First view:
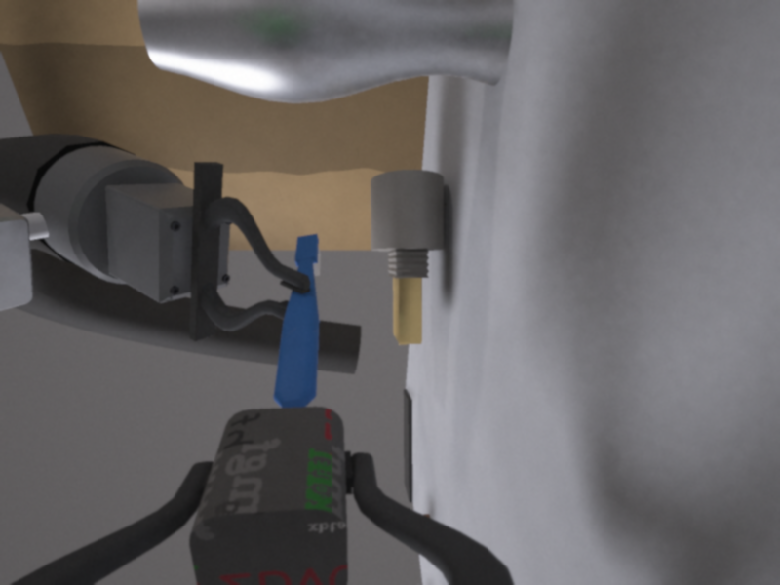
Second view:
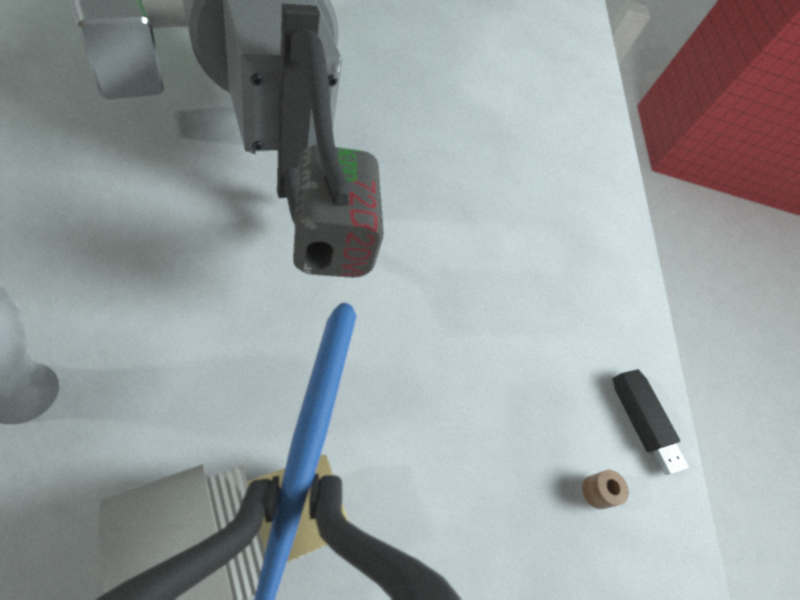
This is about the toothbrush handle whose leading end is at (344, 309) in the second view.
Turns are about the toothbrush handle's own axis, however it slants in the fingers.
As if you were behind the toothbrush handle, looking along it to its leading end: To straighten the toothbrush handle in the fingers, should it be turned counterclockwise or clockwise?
Counterclockwise
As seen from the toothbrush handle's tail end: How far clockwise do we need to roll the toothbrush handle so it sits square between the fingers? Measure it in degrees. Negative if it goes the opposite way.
-19.8
